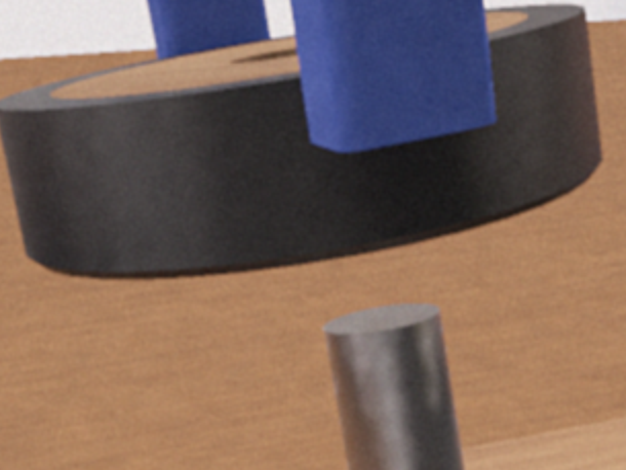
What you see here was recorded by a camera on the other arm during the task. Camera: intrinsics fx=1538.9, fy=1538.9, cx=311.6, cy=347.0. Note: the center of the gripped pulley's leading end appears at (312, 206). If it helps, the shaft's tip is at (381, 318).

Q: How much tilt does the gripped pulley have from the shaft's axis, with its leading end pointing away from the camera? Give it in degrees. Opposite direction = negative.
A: +3
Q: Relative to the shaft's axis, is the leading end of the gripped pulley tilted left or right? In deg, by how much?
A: 1° left
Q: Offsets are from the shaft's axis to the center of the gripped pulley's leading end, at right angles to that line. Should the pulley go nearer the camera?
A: Yes
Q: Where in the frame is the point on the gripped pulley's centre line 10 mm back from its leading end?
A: (291, 75)
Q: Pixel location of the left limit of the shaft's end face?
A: (323, 328)
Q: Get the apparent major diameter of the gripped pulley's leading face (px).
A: 584
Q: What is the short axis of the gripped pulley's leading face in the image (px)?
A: 99
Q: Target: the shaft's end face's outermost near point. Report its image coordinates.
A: (384, 330)
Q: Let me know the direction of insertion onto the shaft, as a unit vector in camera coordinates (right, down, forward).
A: [0.17, 0.96, 0.21]
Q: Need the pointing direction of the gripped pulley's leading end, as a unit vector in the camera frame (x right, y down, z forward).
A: [0.16, 0.95, 0.26]
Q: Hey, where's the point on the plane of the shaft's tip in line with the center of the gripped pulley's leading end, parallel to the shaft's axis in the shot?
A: (329, 304)
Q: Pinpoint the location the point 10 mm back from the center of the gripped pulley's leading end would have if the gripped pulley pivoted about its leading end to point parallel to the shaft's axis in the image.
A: (290, 75)
